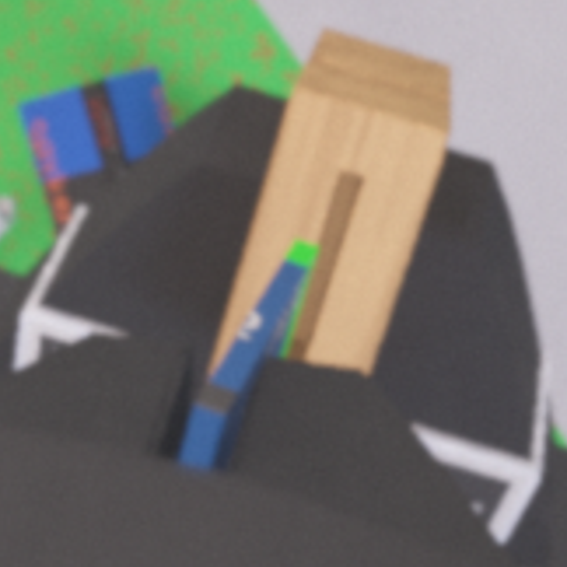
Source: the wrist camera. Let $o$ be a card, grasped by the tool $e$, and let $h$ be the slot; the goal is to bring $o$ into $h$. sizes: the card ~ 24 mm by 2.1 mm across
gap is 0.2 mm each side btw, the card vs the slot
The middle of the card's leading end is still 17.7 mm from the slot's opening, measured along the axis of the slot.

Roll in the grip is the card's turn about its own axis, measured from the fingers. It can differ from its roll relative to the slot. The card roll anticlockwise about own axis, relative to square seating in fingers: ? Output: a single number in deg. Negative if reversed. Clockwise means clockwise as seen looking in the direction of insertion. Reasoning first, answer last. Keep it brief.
Across its leading end, its midline runs from (260, 358) to (282, 366)
Square in the fingers, that would run from (260, 360) to (283, 364)
So it's rolled about 10° clockwise
So: -10
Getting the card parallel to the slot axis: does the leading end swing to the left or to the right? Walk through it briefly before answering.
Leading end at (271, 362)
10 mm back along its center line: (244, 412)
If it were straight, that would be at (255, 413)
The difference has a component of 10.8 px to the left
At about 12.3 px/mm, that's 10.8 / 12.3 = 0.9 mm
Its rear end leans asin(0.9 / 10) = 5° that way, so its leading end points to the right
So: Left
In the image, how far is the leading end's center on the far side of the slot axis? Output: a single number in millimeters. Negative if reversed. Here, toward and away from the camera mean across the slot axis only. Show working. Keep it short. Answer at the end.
Leading end at (271, 362), slot at (316, 283)
Gap along the axis ≈ 17.7 mm
Pushed straight in, it lands at (294, 288)
Its miss has a component of 10.7 px further from the camera
Scale that way ≈ 9.21 px/mm
Offset = 10.7 / 9.21 = 1.2 mm
So: +1.2
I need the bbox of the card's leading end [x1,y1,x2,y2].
[226, 237, 320, 478]
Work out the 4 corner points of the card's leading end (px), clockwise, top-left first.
(296, 237), (320, 245), (248, 478), (226, 470)
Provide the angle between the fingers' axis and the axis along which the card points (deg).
12 degrees
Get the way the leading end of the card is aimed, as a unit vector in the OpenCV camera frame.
[0.23, -0.31, 0.92]
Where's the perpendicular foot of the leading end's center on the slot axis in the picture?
(297, 357)
